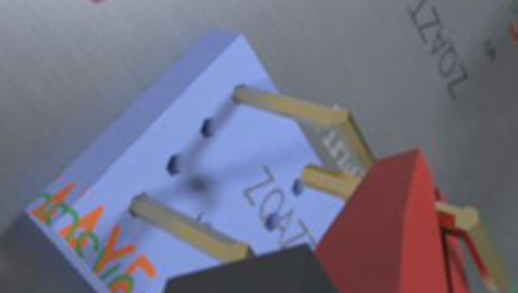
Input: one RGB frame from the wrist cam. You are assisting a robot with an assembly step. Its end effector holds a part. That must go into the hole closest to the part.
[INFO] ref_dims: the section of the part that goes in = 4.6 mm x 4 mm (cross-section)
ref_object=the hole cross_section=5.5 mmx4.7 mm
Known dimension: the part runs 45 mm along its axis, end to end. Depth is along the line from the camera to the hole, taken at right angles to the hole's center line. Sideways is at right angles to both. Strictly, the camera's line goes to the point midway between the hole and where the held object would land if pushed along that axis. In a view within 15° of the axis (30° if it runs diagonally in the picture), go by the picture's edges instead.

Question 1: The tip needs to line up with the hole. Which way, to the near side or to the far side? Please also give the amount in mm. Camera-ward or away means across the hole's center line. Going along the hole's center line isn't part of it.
2.1 mm to the near side
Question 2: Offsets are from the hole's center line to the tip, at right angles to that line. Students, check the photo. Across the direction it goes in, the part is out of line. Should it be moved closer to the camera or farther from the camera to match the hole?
Closer
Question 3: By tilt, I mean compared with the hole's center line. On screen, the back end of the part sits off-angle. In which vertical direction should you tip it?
Down
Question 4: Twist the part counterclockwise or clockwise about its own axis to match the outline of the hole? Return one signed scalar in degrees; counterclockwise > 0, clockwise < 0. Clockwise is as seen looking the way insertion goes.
1.2
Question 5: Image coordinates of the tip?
[306, 174]
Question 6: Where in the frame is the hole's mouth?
[209, 127]
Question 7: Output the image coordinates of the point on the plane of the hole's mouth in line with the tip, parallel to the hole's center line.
[211, 139]
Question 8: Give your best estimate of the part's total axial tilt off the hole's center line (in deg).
2.1
